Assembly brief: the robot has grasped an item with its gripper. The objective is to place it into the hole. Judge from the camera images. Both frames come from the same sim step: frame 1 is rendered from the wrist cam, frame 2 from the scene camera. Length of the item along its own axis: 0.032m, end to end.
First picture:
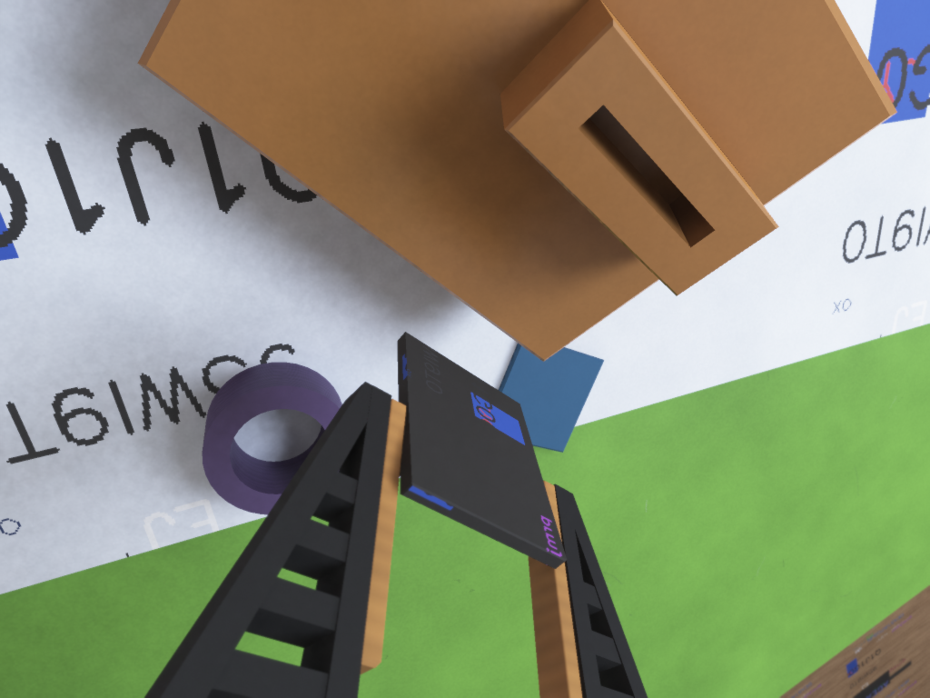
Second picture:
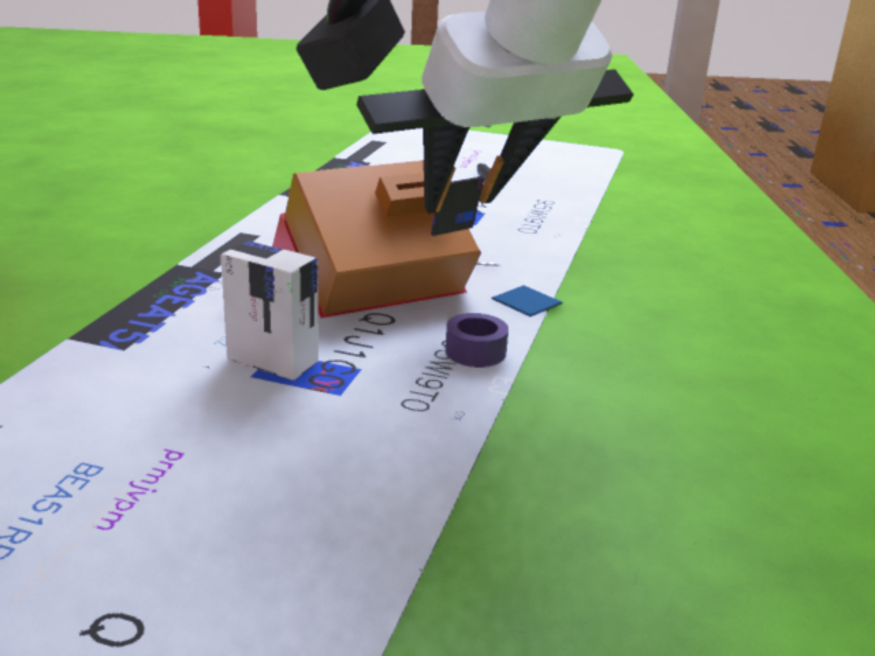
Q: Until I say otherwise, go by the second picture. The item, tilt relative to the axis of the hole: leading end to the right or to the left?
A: Right
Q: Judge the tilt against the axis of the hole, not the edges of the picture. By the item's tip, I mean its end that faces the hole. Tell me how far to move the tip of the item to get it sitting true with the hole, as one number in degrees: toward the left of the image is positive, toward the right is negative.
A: 9°
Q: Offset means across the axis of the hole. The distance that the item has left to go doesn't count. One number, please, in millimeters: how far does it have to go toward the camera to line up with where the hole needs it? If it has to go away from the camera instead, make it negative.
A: -30 mm
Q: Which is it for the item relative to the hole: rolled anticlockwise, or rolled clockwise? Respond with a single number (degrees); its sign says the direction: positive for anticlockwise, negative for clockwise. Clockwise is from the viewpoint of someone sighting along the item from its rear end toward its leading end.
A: +3
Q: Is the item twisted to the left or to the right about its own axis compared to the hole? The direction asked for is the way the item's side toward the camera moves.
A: Right
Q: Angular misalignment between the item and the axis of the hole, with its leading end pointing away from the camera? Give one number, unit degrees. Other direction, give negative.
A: -8
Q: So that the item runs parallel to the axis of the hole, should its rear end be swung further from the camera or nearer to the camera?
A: Nearer
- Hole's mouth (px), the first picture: (650, 182)
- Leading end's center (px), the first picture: (461, 373)
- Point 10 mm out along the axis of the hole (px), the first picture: (669, 220)
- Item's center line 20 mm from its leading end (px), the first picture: (476, 459)
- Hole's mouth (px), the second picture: (418, 184)
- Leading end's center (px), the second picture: (452, 231)
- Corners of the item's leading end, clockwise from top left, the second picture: (430, 234), (471, 225), (473, 228), (432, 236)
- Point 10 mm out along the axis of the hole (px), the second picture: (423, 171)
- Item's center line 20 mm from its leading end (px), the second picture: (458, 199)
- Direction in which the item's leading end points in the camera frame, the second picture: [-0.15, 0.71, 0.69]
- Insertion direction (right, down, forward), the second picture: [-0.26, 0.57, 0.78]
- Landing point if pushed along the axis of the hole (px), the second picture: (448, 240)
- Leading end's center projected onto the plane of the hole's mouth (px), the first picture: (461, 343)
